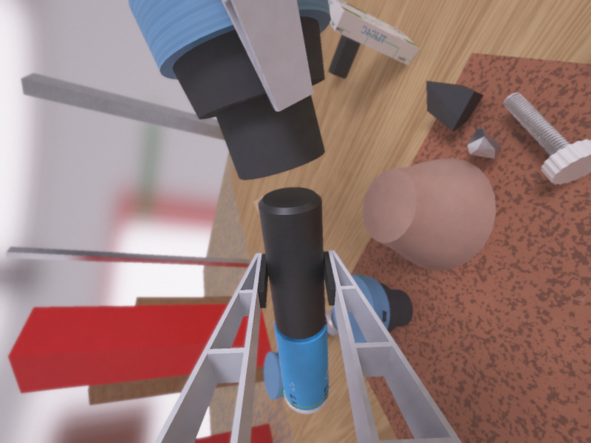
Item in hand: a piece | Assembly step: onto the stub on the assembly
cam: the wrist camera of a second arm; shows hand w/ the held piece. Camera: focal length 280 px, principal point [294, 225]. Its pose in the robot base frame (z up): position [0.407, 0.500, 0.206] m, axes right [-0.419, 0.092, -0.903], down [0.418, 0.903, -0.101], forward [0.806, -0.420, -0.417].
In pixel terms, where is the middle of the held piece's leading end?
[281, 164]

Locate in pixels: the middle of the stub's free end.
[289, 196]

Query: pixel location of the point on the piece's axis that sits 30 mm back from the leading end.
[255, 78]

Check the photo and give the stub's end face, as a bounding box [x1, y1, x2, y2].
[262, 187, 316, 207]

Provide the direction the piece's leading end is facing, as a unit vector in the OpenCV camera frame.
[0.28, 0.89, 0.36]

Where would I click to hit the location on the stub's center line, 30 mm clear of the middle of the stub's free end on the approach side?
[282, 117]

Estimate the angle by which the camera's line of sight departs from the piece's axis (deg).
81°

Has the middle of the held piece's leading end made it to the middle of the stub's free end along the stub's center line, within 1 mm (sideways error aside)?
no

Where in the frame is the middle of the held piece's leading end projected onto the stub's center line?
[286, 163]

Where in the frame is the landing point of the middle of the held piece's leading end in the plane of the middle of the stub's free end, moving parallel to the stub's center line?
[284, 198]

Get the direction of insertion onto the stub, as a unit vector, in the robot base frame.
[0.71, 0.61, -0.35]

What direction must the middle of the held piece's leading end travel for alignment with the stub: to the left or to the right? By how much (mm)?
right, 1.9 mm

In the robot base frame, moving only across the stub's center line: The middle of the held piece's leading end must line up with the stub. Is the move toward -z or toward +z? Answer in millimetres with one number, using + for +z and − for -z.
-2.0

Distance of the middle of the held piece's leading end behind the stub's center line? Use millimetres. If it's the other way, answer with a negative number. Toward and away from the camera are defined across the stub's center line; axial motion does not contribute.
-1.4

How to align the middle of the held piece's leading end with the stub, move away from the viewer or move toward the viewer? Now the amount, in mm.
away, 1.4 mm

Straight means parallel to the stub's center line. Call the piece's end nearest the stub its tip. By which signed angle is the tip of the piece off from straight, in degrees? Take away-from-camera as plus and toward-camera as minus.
-6°

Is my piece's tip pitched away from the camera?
No.

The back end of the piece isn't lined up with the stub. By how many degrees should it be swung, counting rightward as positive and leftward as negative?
+12°

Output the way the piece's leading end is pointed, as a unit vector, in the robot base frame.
[0.54, 0.68, -0.50]

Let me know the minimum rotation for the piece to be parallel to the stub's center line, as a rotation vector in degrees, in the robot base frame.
[4, -9, -9]

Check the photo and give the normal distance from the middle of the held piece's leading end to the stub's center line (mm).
2.3 mm
